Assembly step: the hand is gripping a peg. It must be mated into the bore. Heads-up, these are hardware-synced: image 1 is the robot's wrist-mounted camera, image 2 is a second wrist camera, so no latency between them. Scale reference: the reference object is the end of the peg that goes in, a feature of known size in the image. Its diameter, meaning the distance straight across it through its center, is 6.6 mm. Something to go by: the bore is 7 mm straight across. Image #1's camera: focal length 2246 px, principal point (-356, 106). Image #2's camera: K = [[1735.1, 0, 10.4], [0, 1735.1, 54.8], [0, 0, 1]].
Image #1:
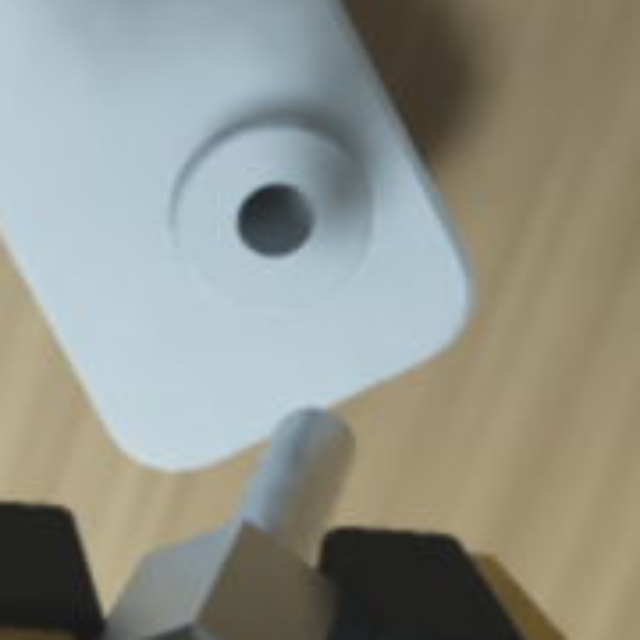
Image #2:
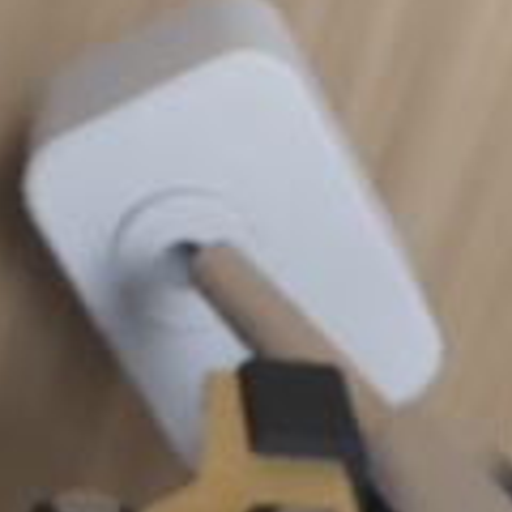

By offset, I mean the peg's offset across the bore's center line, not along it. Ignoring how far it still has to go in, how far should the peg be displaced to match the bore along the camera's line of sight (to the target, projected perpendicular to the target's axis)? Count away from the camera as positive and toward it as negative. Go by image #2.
+11.4 mm
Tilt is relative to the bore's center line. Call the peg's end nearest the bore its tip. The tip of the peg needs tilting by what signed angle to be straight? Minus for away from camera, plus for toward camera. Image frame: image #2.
-5.7°
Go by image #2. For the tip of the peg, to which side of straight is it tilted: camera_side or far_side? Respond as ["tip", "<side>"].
["tip", "camera_side"]
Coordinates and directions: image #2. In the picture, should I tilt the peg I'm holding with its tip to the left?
No
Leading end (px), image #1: (313, 447)
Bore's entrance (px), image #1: (275, 220)
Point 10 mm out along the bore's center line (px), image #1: (301, 252)
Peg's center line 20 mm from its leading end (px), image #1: (278, 529)
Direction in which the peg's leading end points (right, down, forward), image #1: [0.40, -0.16, 0.90]
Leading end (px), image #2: (217, 267)
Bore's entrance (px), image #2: (185, 266)
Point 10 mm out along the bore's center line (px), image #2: (189, 303)
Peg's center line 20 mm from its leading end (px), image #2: (304, 364)
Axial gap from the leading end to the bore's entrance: 25.4 mm
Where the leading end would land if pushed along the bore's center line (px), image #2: (204, 175)
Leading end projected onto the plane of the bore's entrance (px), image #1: (246, 344)
